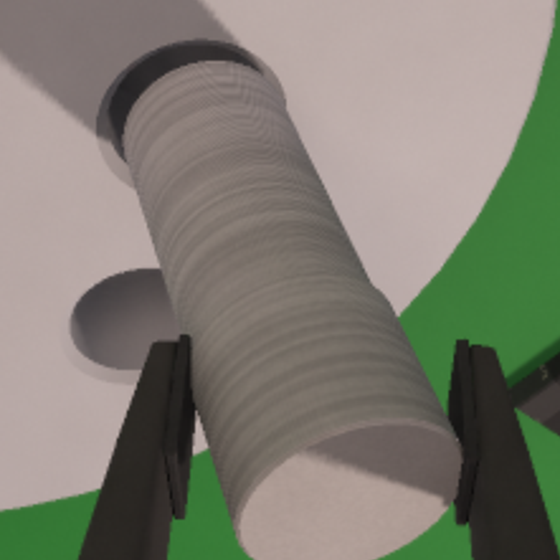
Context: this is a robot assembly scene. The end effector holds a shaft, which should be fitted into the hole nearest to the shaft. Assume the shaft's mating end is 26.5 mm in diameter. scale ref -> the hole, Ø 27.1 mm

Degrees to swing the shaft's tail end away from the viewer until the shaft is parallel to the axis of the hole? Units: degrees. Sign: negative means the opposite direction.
+0.4
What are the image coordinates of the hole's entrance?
[193, 124]
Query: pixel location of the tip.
[205, 134]
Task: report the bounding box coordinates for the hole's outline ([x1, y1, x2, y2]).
[108, 51, 274, 191]
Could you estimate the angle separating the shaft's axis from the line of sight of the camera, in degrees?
37.5
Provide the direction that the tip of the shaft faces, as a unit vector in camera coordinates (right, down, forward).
[-0.28, -0.71, 0.65]
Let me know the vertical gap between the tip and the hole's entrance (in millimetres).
3
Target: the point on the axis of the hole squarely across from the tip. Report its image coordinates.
[196, 136]
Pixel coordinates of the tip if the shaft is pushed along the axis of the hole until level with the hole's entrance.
[202, 123]
